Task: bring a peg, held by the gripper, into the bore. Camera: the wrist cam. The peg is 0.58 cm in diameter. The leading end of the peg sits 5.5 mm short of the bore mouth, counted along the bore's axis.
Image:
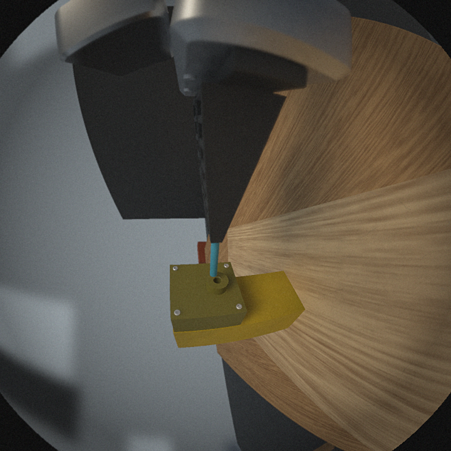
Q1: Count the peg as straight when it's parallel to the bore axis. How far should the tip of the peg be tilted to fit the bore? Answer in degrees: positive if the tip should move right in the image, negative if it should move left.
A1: -3°
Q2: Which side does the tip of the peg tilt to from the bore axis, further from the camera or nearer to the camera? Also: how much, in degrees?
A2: 1 degree further
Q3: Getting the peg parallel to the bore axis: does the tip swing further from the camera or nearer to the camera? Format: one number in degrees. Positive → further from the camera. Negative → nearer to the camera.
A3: -1
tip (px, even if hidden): [213, 274]
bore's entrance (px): [217, 280]
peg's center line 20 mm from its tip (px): [214, 257]
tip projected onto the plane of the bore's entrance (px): [212, 278]
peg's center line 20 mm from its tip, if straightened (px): [215, 257]
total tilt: 3 degrees
